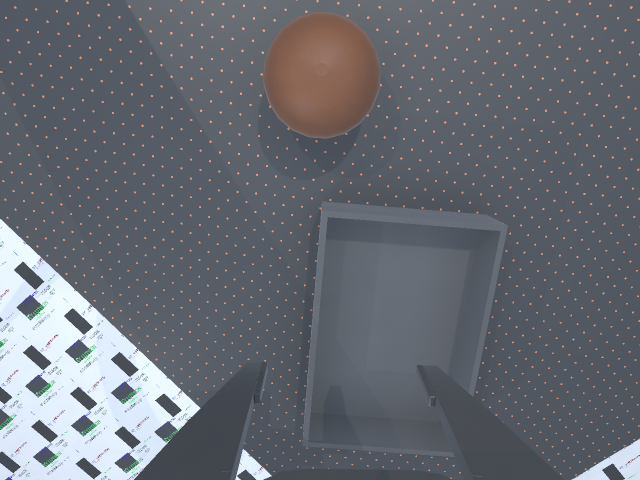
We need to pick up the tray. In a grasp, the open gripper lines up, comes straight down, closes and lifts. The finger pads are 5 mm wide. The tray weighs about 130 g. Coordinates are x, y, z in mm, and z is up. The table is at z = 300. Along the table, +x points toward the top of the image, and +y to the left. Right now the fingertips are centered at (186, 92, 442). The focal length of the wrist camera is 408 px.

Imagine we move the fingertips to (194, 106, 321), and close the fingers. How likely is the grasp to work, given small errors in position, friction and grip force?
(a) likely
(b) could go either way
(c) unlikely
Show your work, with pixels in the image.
Open fingertips: (270, 260) and (359, 262)
Their height above the table: 21 mm
Way in: clear.
The fingers overlap it by 16 mm from their tips.
Width at the pads: 3 mm
Once gripped, the pads press on it head-on.
Weight: about 130 g
Center of mass: (391, 327), 76 mm horizontally from the middle of where it's gripped
The pads can hold that.
Answer: a
